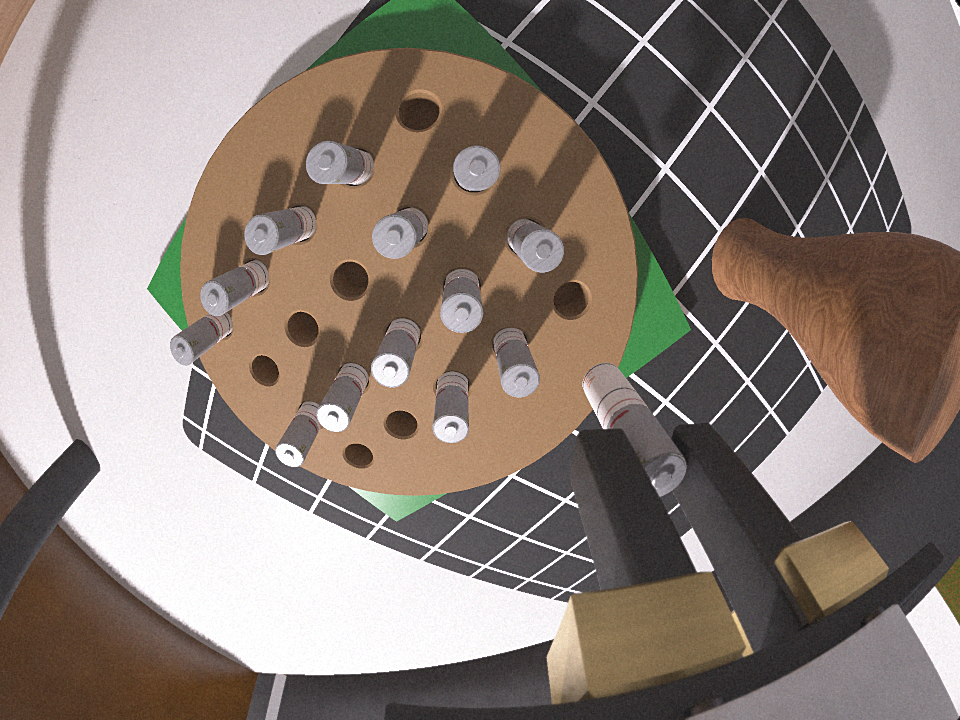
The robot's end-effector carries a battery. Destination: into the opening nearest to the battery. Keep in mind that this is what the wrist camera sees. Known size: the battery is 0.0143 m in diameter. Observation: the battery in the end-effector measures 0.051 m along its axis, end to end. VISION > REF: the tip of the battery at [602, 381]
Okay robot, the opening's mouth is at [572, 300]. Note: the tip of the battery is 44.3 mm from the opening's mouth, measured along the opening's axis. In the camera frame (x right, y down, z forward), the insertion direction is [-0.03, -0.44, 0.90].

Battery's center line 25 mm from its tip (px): [626, 420]
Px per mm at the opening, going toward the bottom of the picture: 2.2
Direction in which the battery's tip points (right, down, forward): [0.01, -0.40, 0.92]
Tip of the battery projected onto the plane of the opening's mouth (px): [569, 332]
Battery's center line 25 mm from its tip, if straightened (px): [629, 423]
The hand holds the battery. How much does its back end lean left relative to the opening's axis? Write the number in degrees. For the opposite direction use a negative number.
+2
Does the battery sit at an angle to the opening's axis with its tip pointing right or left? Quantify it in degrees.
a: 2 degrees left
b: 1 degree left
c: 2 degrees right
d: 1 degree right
c
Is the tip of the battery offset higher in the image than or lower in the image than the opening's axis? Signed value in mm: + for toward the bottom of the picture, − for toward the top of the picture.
+15.0
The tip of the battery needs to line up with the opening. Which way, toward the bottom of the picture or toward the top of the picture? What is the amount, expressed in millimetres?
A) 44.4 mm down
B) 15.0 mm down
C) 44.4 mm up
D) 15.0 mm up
D
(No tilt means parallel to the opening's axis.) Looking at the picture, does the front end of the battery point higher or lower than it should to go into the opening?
lower
